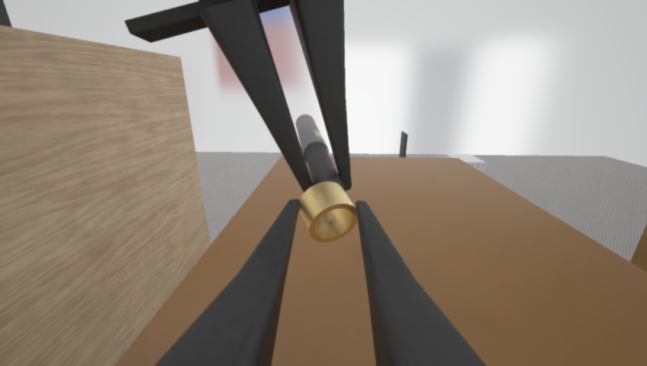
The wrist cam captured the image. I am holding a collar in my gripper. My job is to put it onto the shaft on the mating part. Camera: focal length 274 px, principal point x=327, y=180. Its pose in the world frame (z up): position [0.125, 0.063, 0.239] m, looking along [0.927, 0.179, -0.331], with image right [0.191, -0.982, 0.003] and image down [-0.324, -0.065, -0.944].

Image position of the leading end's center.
x=321, y=200

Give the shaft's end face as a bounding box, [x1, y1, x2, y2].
[319, 183, 342, 204]

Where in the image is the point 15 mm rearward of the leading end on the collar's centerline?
x=332, y=220

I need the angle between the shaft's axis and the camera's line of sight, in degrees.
30°

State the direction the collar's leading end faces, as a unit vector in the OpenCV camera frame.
[-0.36, -0.58, 0.73]

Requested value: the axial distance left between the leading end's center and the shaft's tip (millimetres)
8.5 mm

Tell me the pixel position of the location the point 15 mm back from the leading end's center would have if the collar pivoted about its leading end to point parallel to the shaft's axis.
x=326, y=216

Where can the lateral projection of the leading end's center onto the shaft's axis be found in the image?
x=333, y=201

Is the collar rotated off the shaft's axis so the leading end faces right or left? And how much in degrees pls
left, 9°

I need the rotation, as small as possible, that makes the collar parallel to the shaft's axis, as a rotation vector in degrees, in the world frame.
[-3, 12, -13]

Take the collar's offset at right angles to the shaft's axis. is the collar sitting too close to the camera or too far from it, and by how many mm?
too close to the camera, 2.7 mm

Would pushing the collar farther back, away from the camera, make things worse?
No

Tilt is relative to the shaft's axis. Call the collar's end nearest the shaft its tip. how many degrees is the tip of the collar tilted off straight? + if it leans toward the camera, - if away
+16°

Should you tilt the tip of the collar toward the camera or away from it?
away

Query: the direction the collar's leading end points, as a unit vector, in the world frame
[0.79, 0.53, 0.31]
